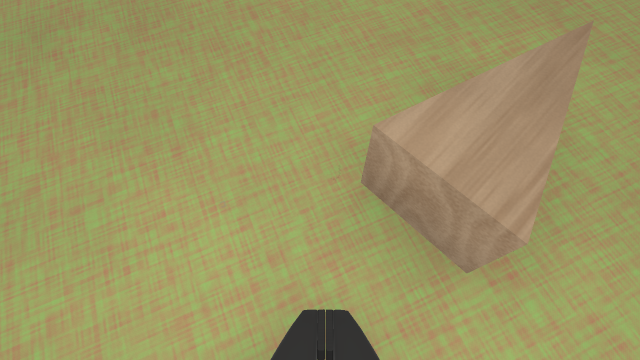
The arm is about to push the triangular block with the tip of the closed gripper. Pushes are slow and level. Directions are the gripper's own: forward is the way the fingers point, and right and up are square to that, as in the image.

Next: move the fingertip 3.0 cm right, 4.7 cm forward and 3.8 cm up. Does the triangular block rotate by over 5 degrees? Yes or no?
Yes

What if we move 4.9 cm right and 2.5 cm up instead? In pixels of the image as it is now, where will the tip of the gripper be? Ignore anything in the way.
(483, 254)
